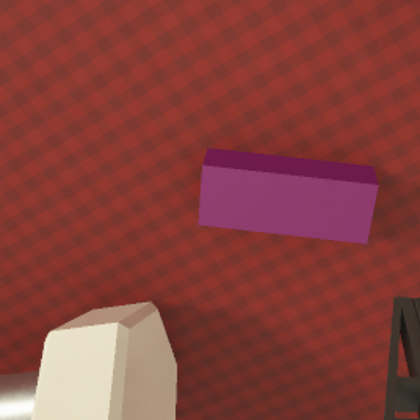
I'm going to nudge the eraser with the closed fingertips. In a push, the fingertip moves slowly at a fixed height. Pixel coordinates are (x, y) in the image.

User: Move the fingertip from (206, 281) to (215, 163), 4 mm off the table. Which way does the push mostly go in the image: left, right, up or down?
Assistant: up

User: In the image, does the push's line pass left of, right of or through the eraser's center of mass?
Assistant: Left of it

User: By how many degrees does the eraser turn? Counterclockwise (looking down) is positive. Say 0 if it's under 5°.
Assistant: -33
